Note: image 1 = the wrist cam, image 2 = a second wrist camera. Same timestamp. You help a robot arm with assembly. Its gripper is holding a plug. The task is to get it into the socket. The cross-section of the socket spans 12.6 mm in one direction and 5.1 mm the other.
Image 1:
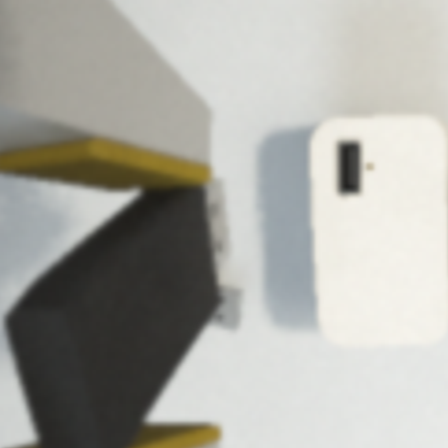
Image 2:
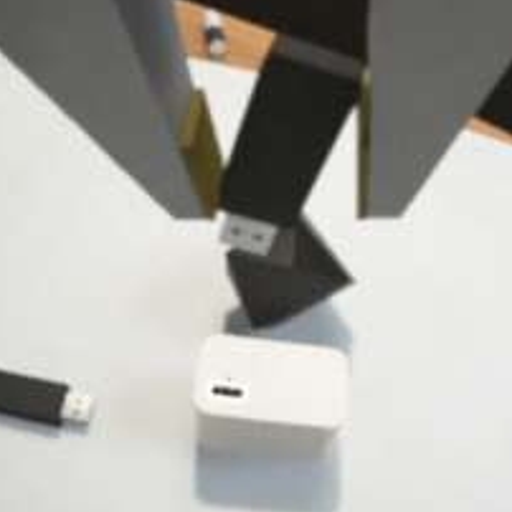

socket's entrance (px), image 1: (348, 167)
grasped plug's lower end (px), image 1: (213, 216)
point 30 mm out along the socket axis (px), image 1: (324, 176)
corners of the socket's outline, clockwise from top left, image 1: (338, 142), (358, 141), (359, 192), (339, 193)
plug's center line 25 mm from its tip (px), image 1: (155, 280)
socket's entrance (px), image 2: (227, 391)
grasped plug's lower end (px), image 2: (242, 242)
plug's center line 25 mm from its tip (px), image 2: (272, 168)
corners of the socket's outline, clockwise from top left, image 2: (211, 383), (244, 387), (243, 400), (209, 395)
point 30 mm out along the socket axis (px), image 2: (229, 350)
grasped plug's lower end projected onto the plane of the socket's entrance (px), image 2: (230, 404)
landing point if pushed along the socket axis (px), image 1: (329, 174)
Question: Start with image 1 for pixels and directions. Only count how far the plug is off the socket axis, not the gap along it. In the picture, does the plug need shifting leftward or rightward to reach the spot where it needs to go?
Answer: It needs shifting rightward.
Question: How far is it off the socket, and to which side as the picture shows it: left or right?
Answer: 5.1 mm to the left
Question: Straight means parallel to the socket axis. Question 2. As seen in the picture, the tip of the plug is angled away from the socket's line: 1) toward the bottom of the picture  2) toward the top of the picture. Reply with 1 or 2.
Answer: 2
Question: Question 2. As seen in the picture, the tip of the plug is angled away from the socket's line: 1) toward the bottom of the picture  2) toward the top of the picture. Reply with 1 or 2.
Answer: 2
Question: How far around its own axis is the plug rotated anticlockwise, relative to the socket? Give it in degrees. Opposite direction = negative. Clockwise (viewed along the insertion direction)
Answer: 0
